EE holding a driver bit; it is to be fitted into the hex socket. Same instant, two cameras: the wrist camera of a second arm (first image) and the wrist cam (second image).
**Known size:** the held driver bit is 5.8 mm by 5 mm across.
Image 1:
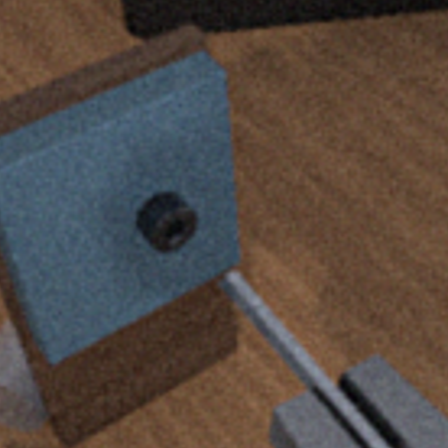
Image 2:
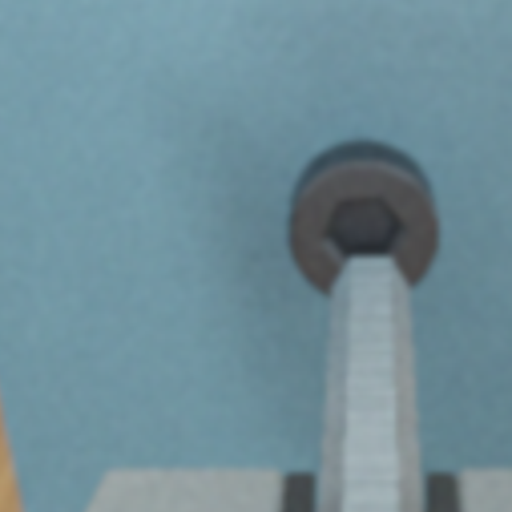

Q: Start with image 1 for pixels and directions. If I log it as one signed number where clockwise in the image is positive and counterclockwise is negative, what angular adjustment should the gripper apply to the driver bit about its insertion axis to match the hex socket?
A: -7°

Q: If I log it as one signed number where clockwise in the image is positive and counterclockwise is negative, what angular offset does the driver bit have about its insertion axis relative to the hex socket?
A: 7°

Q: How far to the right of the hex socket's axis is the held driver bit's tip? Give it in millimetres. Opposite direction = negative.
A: 2

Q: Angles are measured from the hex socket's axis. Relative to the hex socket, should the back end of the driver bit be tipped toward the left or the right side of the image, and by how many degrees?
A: Toward the right side, 2 degrees

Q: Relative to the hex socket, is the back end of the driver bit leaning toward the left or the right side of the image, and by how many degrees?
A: Toward the left side, 2 degrees

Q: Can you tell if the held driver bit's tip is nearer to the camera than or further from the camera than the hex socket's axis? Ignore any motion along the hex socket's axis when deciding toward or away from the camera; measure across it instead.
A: nearer
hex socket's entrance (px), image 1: [175, 231]
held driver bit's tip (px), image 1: [229, 279]
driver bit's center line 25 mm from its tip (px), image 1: [289, 349]
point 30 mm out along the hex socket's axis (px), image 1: [243, 306]
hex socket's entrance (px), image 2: [364, 235]
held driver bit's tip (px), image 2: [370, 286]
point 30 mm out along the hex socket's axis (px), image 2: [371, 360]
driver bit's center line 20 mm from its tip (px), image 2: [370, 395]
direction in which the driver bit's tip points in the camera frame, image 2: [0.00, -0.34, 0.94]
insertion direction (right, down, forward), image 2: [-0.02, -0.32, 0.95]
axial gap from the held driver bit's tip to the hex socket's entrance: 23 mm
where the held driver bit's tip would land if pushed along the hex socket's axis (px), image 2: [365, 199]
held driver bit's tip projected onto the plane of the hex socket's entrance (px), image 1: [176, 221]

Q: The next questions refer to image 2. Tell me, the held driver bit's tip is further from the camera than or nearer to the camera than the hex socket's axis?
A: nearer

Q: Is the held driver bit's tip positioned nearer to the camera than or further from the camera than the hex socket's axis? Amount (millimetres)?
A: 3 mm nearer
